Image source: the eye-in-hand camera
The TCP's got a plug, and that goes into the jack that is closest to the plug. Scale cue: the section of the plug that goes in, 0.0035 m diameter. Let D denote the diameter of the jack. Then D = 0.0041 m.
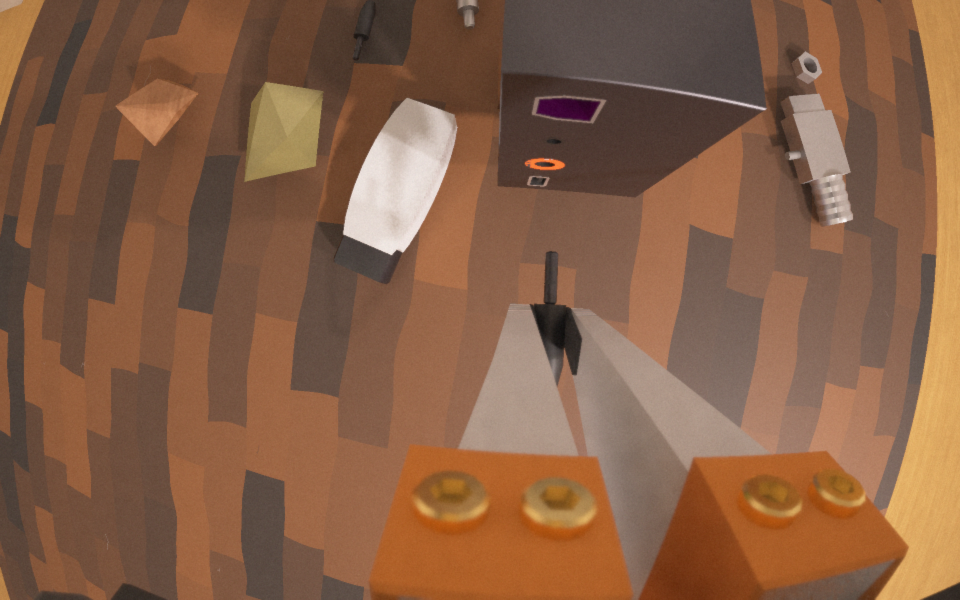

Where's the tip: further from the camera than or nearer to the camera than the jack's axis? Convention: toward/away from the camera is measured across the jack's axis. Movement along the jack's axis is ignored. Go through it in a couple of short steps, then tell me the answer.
Tip at (552, 251), jack at (553, 141)
Gap along the axis ≈ 29.9 mm
Pushed straight in, it lands at (556, 144)
Its miss has a component of 2.8 px further from the camera
Scale that way ≈ 1.14 px/mm
Offset = 2.8 / 1.14 = 2.5 mm
Final answer: Further
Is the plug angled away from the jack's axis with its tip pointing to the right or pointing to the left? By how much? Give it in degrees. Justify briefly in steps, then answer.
Tip at (552, 251)
20 mm back along its center line: (549, 327)
If it were straight, that would be at (547, 326)
The difference has a component of 1.5 px to the right
At about 3.76 px/mm, that's 1.5 / 3.76 = 0.4 mm
Its rear end leans asin(0.4 / 20) = 1° that way, so its tip points to the left
Final answer: Left, 1 degree
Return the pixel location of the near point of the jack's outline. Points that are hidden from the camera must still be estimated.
(553, 138)
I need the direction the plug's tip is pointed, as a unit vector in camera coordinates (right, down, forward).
[0.05, -1.00, 0.02]
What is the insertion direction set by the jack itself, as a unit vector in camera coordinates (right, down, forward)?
[0.06, -1.00, -0.02]
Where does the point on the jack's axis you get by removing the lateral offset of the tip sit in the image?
(549, 250)
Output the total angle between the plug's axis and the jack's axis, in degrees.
2 degrees
